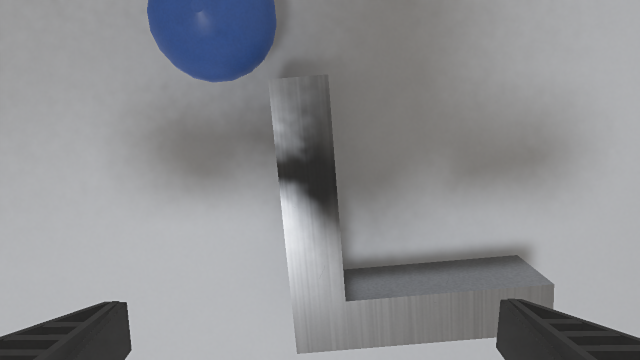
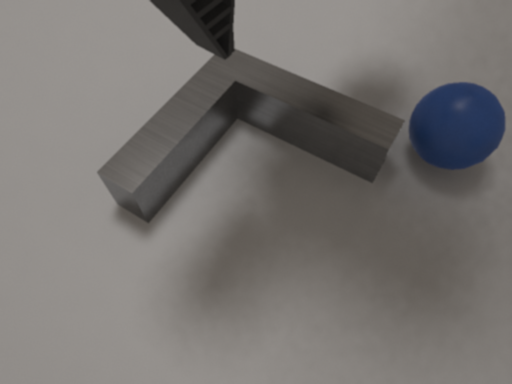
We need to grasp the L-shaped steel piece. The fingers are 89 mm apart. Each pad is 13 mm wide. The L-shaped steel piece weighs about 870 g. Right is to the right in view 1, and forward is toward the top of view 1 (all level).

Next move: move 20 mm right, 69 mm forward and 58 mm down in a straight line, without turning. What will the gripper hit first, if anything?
The ball
